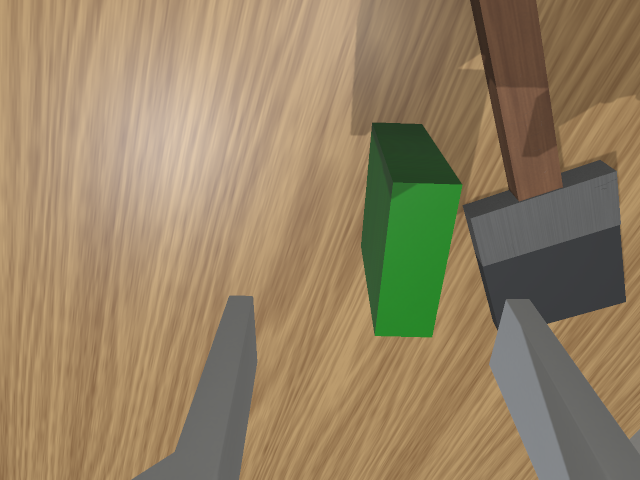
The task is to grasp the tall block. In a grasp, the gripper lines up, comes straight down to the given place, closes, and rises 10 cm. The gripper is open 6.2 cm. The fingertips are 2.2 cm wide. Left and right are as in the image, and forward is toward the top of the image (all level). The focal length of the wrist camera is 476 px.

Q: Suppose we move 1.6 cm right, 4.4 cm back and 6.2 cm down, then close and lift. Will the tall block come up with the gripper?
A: No
